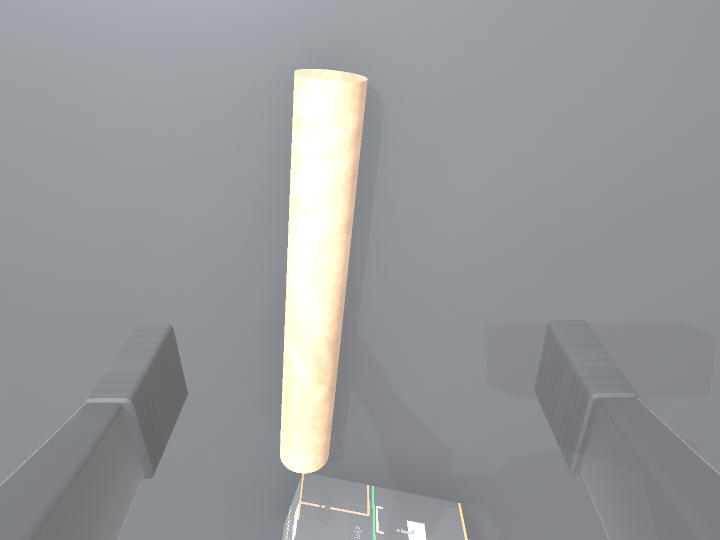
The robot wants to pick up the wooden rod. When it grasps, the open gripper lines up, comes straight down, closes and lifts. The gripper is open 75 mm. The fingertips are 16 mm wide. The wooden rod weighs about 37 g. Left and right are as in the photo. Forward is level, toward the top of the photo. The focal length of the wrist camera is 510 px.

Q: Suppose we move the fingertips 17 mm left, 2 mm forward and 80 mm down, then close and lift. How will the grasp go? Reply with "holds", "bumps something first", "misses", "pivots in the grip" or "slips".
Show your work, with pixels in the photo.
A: Open fingertips: (200, 210) and (418, 208)
Their height above the table: 9 mm
Way in: clear.
The fingers overlap it by 13 mm from their tips.
Width at the pads: 22 mm
Once gripped, the pads press on it head-on.
Weight: about 37 g
Center of mass: (315, 301), 37 mm horizontally from the middle of where it's gripped
The pads can hold that.
Answer: holds

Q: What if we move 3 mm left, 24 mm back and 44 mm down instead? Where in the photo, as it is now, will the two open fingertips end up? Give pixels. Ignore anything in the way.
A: (228, 332) and (472, 329)

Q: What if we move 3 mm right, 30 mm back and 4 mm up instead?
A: (211, 473) and (535, 470)

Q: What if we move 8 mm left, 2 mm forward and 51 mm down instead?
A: (204, 246) and (458, 243)

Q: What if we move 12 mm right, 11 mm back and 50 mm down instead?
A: (274, 284) and (519, 282)

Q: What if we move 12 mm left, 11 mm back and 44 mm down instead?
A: (192, 294) and (446, 291)
